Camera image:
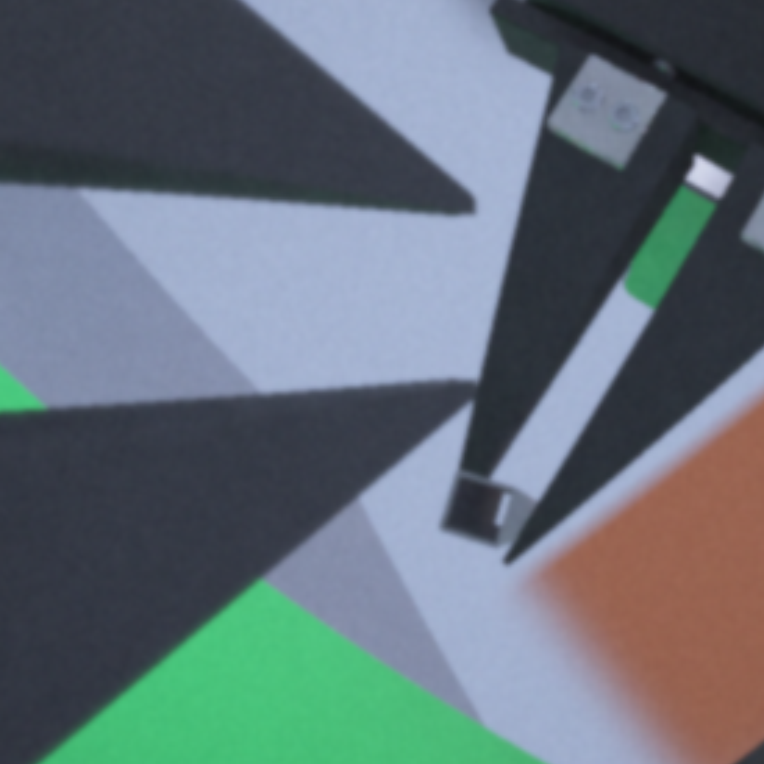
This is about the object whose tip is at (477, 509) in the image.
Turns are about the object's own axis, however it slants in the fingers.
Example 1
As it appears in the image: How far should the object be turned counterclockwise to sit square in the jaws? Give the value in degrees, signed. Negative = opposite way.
-17
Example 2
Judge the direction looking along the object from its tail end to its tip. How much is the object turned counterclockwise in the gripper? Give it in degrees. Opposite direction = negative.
-17
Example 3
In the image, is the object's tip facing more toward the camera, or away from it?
Toward
